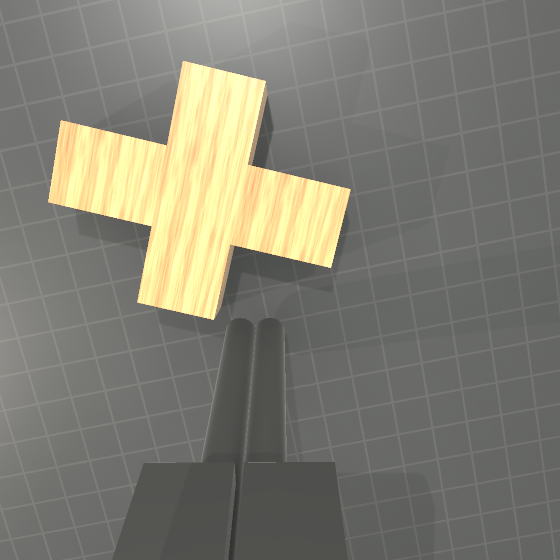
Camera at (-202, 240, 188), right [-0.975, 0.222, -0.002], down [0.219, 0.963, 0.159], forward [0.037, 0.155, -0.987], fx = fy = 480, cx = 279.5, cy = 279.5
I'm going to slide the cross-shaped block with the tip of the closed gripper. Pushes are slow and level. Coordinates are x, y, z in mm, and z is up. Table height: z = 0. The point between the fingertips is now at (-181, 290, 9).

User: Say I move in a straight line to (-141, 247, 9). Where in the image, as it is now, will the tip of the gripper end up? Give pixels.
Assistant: (125, 257)

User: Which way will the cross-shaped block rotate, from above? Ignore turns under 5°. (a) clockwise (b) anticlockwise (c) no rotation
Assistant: a
